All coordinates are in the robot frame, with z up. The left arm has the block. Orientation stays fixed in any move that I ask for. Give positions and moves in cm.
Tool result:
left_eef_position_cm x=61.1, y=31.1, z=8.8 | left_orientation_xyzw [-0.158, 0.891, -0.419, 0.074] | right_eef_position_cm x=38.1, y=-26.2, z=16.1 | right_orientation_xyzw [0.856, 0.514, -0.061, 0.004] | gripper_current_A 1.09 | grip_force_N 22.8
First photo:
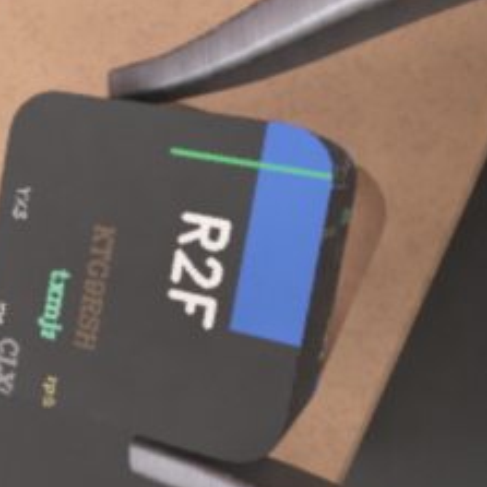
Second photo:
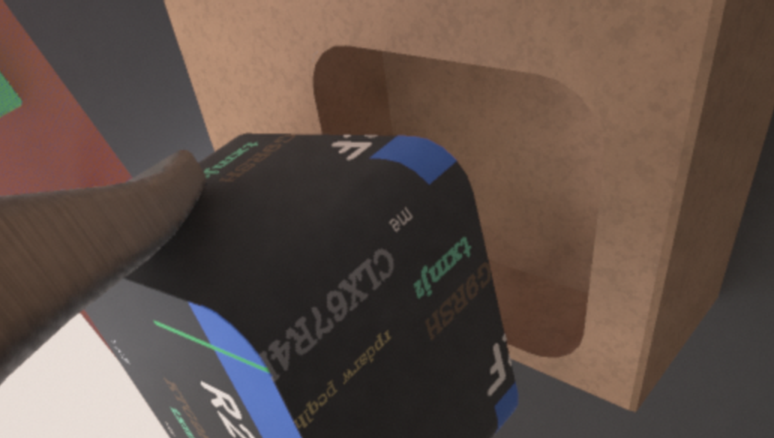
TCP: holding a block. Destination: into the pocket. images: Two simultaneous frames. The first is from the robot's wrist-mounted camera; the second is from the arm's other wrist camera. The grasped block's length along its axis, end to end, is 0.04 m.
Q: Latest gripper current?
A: 1.09 A
